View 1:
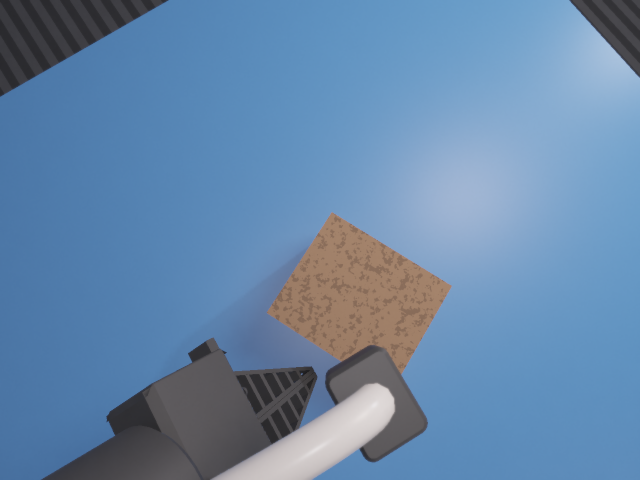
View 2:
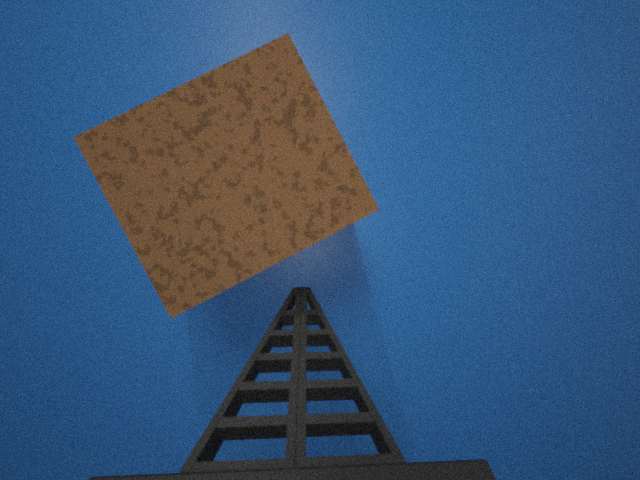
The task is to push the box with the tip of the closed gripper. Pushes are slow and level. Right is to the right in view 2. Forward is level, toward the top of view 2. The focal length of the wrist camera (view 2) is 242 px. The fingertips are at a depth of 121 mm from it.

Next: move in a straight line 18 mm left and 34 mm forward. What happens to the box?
It slides along with almost no turn.

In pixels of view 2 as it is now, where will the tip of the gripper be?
(265, 222)

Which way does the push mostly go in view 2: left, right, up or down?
up
